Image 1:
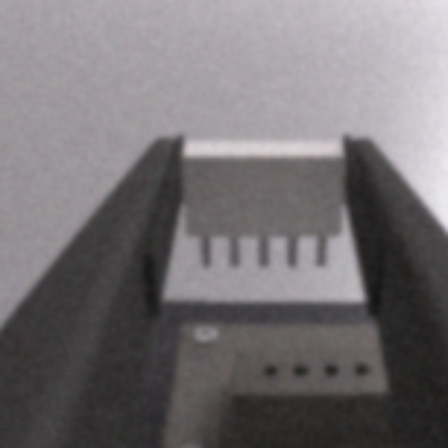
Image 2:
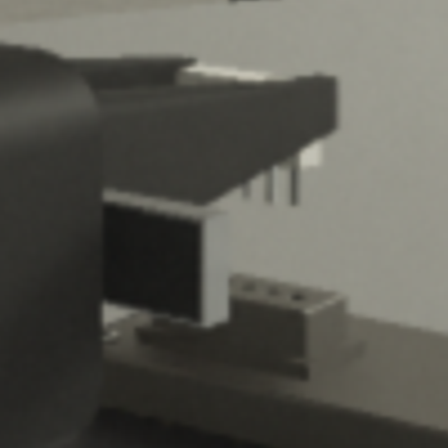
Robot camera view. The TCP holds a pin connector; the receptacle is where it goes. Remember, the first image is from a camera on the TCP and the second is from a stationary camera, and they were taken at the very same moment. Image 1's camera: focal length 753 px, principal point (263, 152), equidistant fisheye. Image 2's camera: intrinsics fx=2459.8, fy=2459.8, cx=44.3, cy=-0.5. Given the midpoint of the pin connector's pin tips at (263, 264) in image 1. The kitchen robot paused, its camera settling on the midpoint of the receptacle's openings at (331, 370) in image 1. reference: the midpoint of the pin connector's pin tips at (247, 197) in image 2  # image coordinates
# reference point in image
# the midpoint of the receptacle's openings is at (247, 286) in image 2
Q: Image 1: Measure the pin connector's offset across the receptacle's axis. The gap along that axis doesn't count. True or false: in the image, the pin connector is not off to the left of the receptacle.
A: False
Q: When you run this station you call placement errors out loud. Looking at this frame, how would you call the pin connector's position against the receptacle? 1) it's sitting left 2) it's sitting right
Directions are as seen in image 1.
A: 1
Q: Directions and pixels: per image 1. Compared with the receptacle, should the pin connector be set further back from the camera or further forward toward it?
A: Further forward
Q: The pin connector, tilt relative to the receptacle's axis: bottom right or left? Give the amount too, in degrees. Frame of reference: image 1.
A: 0°
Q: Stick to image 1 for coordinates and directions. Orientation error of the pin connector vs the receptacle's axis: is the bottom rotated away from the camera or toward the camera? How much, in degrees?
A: Toward, 2°
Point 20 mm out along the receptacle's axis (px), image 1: (337, 272)
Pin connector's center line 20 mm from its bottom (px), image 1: (263, 160)
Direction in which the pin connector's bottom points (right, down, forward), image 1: [0.00, 0.92, 0.39]
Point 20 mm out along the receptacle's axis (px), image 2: (244, 173)
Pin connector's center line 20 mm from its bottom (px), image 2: (248, 87)
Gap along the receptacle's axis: 10 mm
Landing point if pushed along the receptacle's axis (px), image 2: (248, 254)
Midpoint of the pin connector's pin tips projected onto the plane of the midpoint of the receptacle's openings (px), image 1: (263, 311)
